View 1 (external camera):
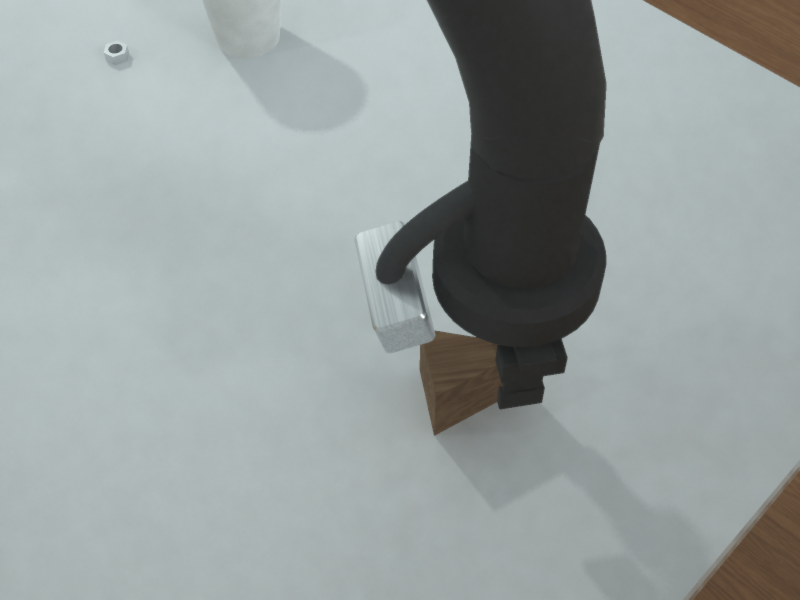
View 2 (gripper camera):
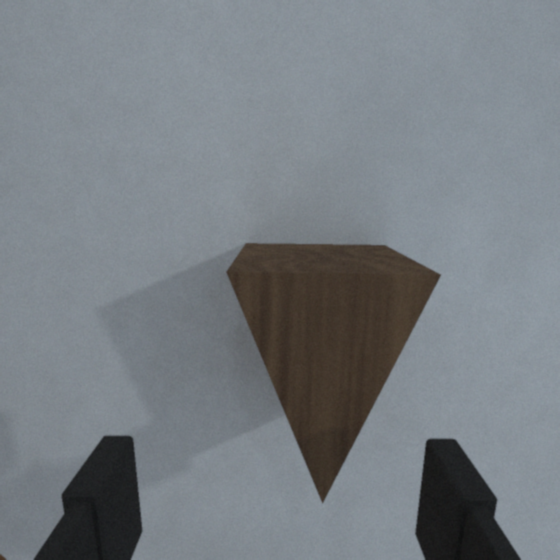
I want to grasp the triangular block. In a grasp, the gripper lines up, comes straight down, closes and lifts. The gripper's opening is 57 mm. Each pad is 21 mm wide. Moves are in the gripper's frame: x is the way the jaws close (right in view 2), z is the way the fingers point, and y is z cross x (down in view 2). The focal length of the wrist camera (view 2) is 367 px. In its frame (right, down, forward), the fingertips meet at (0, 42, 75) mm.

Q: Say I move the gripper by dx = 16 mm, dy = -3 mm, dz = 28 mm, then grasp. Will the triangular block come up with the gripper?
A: Yes

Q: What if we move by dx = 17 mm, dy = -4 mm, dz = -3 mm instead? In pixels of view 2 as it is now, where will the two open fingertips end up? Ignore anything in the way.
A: (221, 481) and (518, 484)

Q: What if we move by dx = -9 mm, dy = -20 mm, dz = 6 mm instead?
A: (100, 380) and (375, 383)

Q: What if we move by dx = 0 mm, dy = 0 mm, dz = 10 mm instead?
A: (155, 451) and (403, 454)
